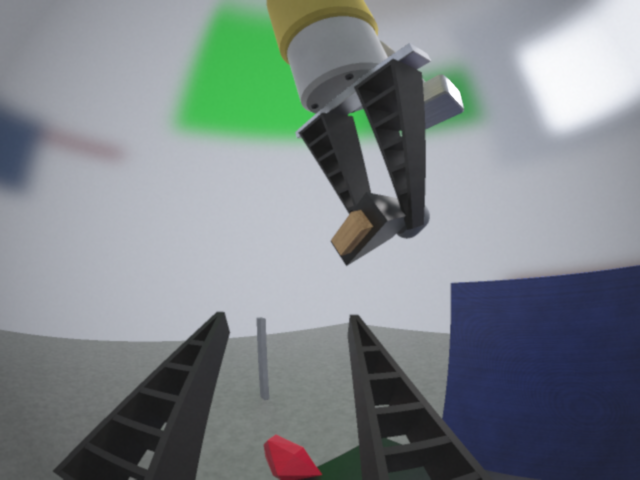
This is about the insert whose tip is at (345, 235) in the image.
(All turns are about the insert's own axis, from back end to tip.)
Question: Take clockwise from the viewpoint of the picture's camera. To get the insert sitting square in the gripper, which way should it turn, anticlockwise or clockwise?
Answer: Clockwise

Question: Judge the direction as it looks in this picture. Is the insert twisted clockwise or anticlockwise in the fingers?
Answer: Anticlockwise

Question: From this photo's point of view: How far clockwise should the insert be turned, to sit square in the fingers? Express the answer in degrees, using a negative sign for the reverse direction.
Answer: 28

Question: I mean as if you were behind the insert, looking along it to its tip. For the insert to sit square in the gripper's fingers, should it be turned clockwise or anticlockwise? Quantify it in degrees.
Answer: Anticlockwise, 28 degrees

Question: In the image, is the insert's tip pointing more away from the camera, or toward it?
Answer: Toward
